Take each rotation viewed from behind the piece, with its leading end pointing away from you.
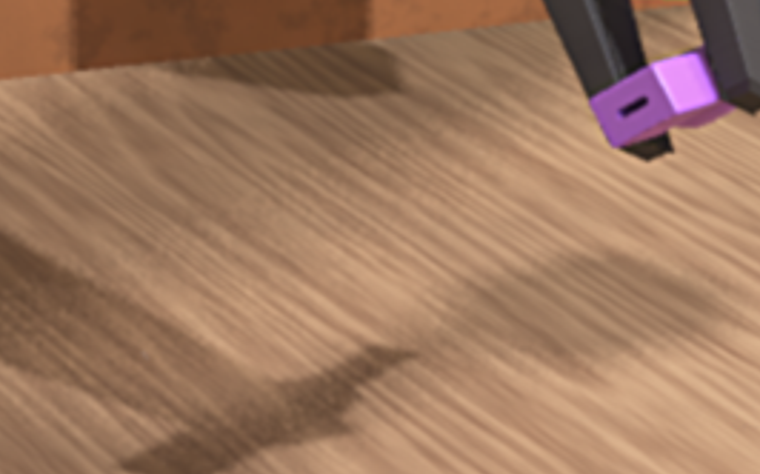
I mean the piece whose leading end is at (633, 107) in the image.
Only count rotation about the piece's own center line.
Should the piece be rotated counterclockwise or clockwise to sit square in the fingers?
counterclockwise
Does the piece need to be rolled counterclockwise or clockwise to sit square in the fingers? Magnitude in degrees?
counterclockwise, 4 deg
